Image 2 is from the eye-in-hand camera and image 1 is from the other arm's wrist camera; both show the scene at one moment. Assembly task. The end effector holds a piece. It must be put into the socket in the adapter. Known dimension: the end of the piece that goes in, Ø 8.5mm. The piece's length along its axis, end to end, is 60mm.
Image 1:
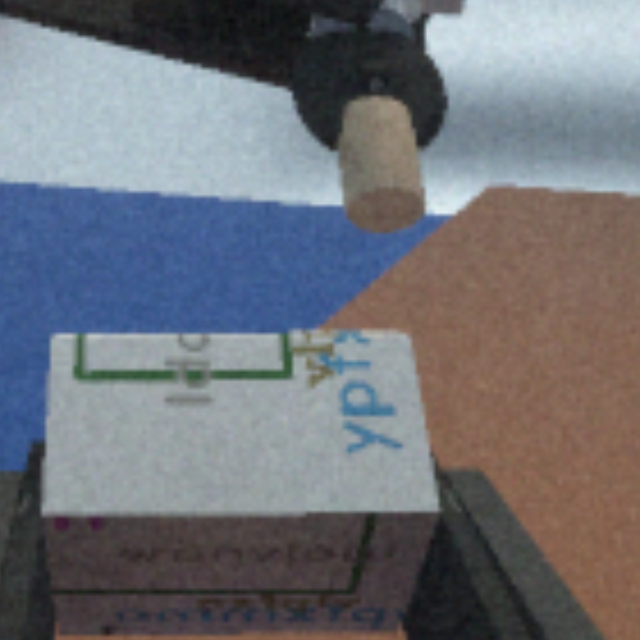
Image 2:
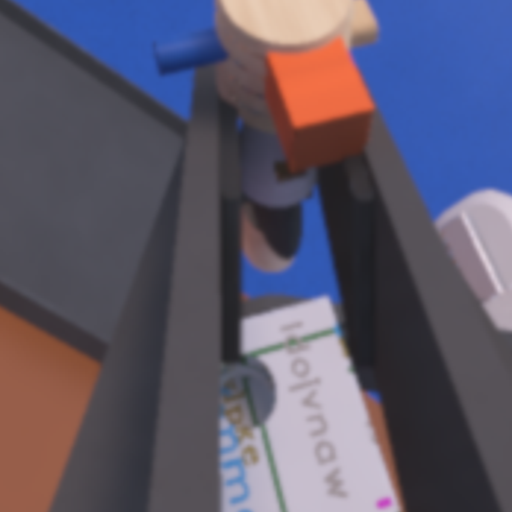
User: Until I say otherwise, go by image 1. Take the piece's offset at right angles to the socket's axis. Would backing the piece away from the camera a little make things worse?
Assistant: No
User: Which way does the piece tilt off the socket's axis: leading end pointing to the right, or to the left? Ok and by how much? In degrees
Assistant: 1 degree left
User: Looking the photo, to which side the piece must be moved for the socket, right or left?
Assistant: Left
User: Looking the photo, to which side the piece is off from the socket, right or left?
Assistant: Right
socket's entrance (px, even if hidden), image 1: [284, 420]
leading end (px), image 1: [385, 210]
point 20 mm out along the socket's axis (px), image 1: [268, 242]
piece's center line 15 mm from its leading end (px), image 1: [369, 98]
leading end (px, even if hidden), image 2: [269, 244]
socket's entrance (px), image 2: [245, 390]
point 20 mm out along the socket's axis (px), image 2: [248, 338]
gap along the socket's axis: 19.1 mm
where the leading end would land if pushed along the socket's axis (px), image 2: [265, 297]
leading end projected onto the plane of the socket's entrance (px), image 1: [415, 384]
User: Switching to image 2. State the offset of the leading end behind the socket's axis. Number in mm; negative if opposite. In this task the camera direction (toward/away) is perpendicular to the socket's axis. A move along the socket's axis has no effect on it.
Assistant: +13.4
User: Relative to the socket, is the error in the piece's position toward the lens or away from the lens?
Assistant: Away from the lens
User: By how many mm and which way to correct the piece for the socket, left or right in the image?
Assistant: 2.2 mm left
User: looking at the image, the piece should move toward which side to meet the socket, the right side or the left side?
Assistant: the left side
